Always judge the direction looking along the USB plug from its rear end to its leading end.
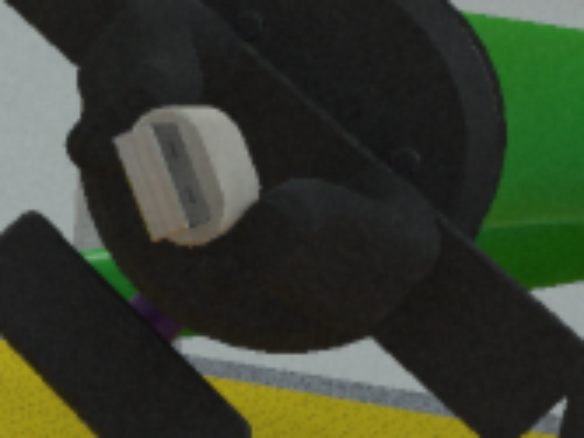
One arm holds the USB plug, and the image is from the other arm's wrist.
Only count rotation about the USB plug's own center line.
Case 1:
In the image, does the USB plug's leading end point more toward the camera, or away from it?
toward
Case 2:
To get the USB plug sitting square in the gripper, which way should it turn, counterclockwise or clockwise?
clockwise
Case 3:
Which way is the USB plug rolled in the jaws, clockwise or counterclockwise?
counterclockwise
